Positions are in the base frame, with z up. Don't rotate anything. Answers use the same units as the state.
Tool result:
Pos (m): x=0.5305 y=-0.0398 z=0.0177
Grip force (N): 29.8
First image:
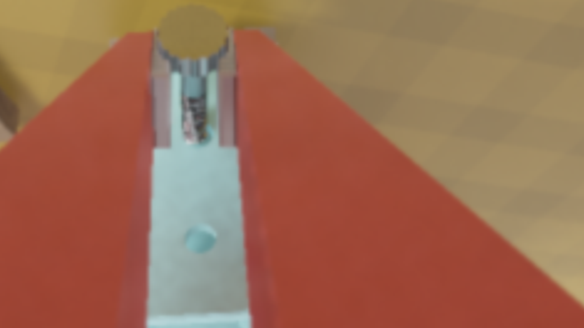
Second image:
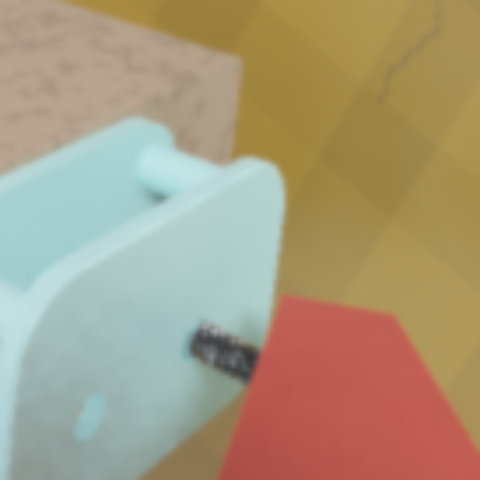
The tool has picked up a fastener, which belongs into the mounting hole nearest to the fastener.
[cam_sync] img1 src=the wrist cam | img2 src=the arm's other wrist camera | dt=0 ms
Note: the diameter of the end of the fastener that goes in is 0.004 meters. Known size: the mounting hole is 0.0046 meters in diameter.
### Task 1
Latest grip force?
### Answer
29.8 N
